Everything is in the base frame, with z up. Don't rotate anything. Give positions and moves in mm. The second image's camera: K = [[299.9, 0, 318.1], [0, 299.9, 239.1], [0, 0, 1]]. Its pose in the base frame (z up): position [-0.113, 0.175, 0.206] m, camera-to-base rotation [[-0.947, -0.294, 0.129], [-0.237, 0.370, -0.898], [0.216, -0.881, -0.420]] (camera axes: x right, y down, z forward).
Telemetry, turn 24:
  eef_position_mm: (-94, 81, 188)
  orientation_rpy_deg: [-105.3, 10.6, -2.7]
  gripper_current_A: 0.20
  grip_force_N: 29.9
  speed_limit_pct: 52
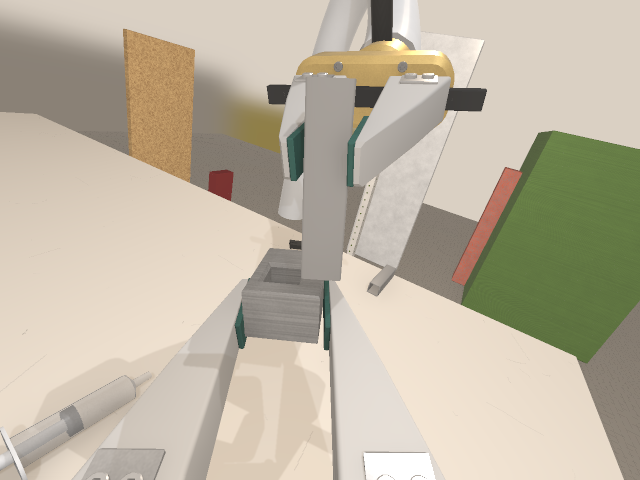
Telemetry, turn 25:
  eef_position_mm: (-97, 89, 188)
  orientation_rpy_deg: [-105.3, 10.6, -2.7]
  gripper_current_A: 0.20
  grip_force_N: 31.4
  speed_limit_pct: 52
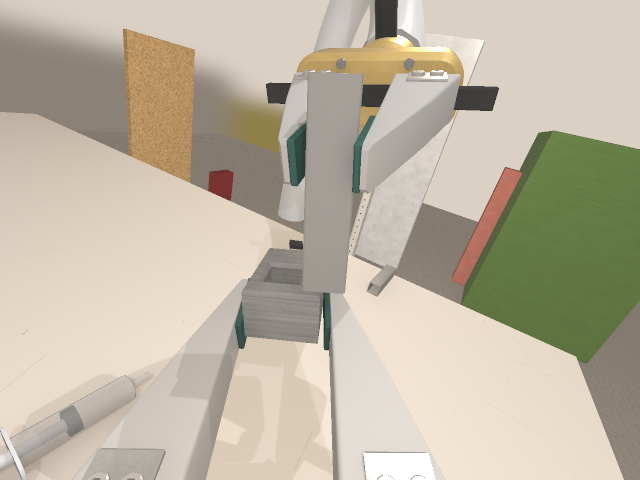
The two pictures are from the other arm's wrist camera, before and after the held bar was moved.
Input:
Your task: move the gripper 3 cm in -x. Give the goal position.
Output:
(-127, 89, 188)

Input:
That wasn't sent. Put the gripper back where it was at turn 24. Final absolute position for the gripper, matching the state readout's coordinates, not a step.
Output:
(-94, 81, 188)

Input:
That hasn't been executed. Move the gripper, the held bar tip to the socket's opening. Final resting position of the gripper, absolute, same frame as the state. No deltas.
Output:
(-77, 72, 175)
